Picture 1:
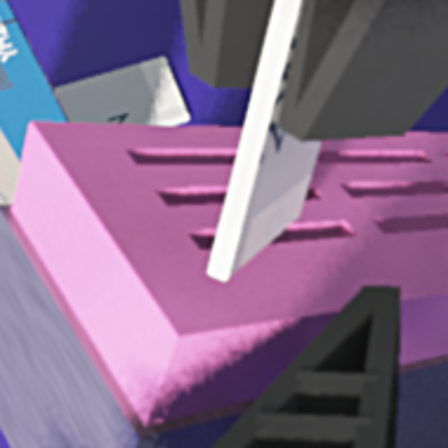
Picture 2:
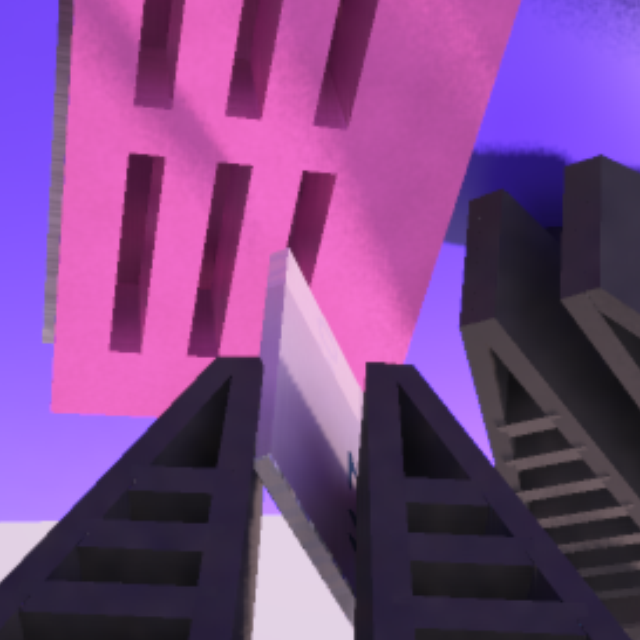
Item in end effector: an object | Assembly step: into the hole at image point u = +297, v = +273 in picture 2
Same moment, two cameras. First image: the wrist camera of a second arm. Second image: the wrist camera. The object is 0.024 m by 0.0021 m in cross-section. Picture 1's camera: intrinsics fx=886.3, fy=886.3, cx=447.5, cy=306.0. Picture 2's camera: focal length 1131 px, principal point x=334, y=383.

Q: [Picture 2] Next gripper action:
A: Swing the object's rear end 9 degrees right and 4 degrees farther from the camera, pivoting on its leading end. Turn it 34 degrees clockwise, as seen from its rear end. Shift the object 1.4 mm left and 7.4 mm closer to the camera. Then slide it straight in.

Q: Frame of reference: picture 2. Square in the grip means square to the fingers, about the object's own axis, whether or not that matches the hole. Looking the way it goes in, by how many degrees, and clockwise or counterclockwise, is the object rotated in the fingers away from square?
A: It's rotated 25° counterclockwise away from square.

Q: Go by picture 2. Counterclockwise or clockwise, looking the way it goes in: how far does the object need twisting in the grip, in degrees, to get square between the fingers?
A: clockwise, 25 degrees
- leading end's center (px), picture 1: x=258, y=243
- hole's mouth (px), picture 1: x=278, y=234
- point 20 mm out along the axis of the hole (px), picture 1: x=332, y=104
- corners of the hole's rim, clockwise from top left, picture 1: x=186, y=231, x=344, y=220, x=358, y=236, x=200, y=250
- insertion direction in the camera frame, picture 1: [-0.43, 0.74, 0.52]
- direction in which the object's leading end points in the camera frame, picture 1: [-0.33, 0.84, 0.43]
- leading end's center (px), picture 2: x=323, y=334
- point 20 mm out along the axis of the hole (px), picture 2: x=322, y=398
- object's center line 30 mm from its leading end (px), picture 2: x=315, y=532
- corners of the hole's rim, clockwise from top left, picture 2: x=302, y=170, x=337, y=174, x=292, y=362, x=261, y=360
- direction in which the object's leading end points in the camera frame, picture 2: [0.02, -0.64, 0.77]
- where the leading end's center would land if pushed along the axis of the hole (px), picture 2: x=320, y=321
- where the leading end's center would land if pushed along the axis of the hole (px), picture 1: x=252, y=257
